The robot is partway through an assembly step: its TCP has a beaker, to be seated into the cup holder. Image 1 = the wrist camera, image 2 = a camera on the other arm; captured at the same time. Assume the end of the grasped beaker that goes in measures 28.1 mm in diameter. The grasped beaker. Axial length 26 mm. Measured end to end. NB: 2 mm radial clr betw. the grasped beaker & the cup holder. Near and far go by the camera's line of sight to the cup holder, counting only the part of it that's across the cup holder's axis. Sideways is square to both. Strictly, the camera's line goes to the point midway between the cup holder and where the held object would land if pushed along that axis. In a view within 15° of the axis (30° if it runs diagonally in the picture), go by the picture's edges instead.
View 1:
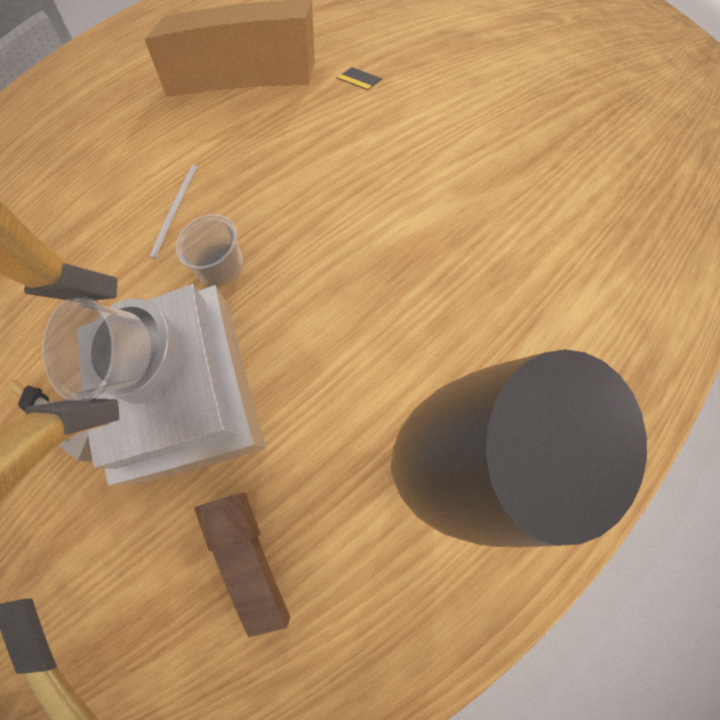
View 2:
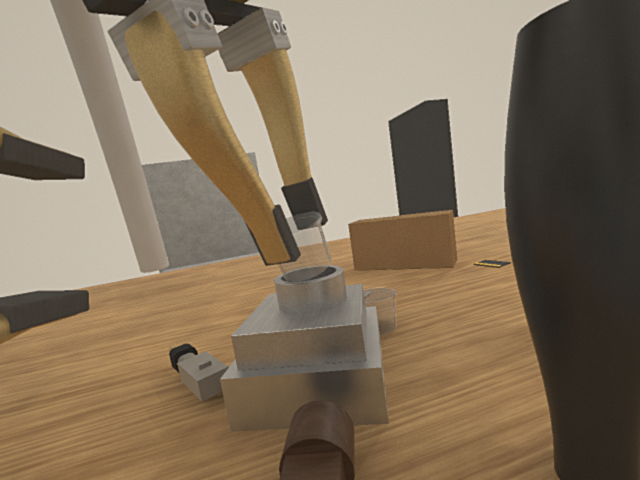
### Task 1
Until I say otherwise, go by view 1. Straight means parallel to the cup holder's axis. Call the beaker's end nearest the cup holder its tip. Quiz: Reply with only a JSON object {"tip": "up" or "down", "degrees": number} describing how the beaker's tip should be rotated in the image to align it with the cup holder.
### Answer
{"tip": "down", "degrees": 17}
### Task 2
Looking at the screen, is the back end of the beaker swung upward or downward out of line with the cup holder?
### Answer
downward
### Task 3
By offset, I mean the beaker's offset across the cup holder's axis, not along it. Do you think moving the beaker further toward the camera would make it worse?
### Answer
Yes
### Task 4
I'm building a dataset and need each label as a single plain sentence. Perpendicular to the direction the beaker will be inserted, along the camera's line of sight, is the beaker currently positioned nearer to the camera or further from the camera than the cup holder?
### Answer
It is positioned nearer to the camera.
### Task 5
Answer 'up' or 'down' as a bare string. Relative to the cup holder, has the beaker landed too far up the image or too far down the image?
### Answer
down
